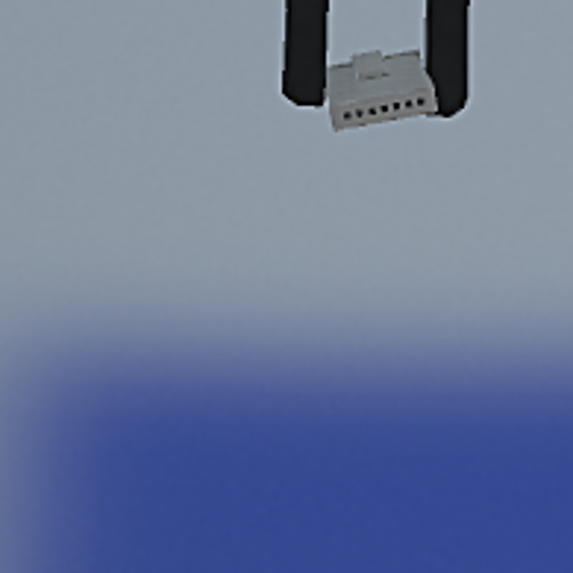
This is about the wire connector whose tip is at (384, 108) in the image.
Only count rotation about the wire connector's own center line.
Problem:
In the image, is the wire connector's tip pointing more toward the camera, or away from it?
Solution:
toward

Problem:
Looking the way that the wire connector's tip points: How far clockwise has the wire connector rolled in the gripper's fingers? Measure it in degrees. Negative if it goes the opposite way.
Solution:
16.1
